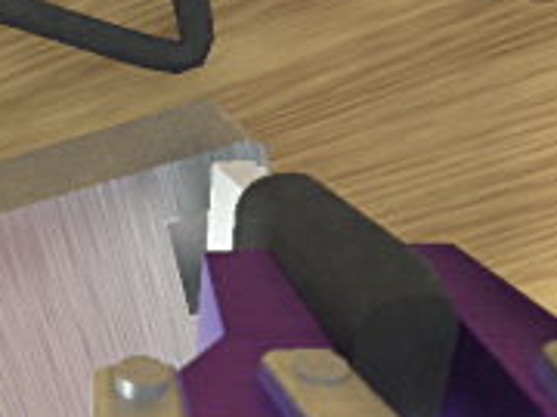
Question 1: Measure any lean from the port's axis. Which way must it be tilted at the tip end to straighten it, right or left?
right
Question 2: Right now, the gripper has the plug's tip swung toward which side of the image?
Left
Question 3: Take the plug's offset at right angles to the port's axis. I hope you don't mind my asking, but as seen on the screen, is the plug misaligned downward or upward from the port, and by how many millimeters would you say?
Upward, 13 mm
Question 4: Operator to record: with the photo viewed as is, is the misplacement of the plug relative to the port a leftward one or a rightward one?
Rightward
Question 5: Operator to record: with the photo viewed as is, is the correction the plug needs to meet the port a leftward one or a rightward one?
Leftward
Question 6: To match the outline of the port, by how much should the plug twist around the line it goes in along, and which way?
Anticlockwise, 15.3°.
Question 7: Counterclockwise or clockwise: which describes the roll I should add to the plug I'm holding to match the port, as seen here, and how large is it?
Counterclockwise, 15.3°.
